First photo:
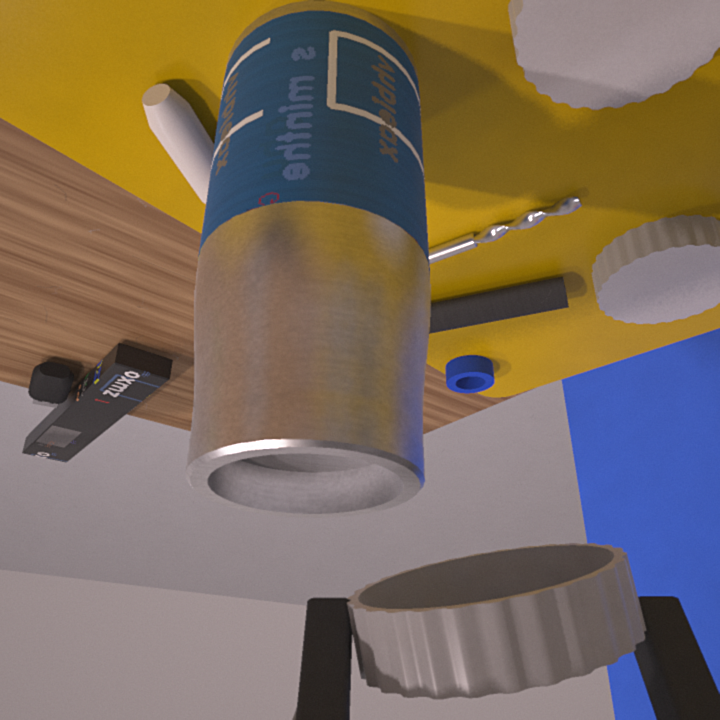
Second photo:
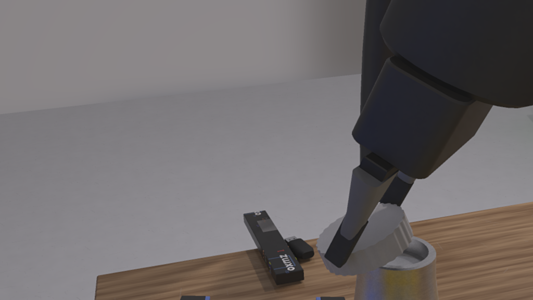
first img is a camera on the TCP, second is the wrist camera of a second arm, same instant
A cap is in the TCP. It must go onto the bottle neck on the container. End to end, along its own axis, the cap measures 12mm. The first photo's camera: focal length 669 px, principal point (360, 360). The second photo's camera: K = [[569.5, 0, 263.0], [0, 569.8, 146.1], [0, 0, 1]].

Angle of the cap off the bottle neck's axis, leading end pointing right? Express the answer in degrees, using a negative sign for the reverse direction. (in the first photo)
-10
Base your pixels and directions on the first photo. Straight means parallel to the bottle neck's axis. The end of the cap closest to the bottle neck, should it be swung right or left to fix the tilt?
It should be swung right.
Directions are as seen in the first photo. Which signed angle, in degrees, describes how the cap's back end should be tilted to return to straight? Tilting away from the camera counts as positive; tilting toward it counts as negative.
-19°
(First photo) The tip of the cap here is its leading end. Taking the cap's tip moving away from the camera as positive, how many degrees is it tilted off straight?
-19°
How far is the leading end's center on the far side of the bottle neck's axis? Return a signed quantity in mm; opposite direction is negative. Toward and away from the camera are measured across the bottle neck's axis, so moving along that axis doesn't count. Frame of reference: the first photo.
2
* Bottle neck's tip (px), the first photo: (306, 487)
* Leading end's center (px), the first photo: (482, 573)
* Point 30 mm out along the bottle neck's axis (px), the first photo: (299, 658)
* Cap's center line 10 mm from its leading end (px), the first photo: (494, 630)
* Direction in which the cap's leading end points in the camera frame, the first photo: [-0.19, -0.97, 0.17]
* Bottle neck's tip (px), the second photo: (395, 249)
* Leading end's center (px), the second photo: (368, 247)
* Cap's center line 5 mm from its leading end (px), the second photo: (364, 239)
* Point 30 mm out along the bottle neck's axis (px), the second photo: (395, 202)
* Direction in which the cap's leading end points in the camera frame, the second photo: [0.43, 0.88, 0.22]
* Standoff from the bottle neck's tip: 16 mm
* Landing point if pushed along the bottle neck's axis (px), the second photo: (368, 273)
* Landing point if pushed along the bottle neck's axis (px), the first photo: (475, 488)
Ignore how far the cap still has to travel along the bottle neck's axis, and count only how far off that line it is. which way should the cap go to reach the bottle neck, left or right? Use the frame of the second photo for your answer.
right
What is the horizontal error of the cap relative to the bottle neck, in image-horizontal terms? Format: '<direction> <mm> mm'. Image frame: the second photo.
left 15 mm
